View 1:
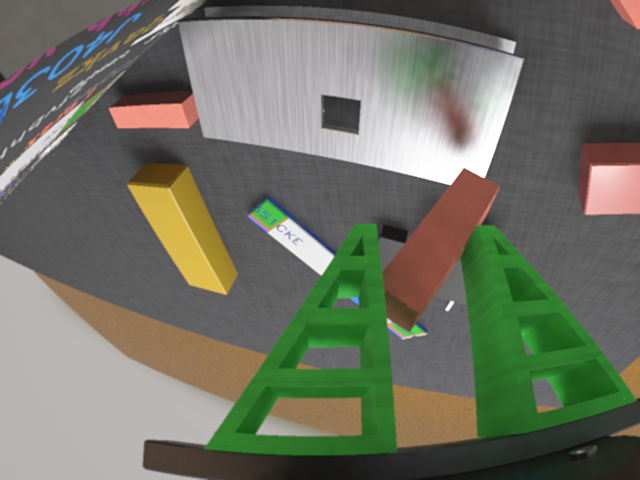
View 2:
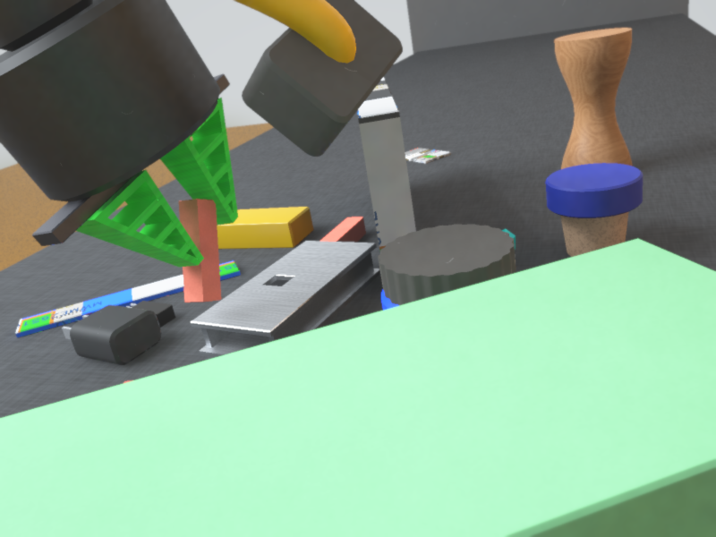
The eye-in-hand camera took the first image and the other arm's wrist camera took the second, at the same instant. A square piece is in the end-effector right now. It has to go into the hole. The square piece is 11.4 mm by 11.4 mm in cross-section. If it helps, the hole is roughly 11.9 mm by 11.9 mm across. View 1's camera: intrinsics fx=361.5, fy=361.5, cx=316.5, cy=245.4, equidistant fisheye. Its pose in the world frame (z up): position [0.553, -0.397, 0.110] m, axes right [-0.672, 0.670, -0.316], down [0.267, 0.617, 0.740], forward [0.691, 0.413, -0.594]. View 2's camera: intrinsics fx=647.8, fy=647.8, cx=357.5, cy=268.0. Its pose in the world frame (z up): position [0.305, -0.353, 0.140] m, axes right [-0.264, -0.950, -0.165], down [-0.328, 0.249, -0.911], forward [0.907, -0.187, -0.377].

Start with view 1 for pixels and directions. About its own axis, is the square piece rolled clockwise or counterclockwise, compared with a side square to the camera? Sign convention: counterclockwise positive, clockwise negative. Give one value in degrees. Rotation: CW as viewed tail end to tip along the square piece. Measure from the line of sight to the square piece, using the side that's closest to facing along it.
+9
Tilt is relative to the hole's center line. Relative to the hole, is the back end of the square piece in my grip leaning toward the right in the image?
No
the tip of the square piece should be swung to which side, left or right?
left
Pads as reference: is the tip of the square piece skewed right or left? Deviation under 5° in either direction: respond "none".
right
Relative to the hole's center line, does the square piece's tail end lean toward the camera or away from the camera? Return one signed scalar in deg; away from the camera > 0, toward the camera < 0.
+6
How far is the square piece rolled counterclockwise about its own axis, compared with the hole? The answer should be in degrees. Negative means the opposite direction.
0
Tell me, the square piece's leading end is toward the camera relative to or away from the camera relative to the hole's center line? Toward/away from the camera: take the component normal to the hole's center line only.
away
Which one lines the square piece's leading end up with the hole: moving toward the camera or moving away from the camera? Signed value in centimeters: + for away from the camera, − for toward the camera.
-0.74
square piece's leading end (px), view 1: (476, 190)
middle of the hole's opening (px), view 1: (340, 114)
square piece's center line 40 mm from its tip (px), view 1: (405, 292)
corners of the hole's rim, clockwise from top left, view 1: (320, 94), (360, 100), (358, 134), (321, 128)
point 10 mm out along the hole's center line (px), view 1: (330, 131)
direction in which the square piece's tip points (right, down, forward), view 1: [0.64, -0.65, 0.41]
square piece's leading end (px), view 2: (203, 301)
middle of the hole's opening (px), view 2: (278, 280)
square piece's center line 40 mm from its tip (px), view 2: (197, 212)
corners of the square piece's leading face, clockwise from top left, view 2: (184, 302), (203, 300), (221, 299), (203, 302)
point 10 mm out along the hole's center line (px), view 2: (274, 262)
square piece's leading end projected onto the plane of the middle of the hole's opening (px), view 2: (208, 319)
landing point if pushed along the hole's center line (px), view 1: (476, 170)
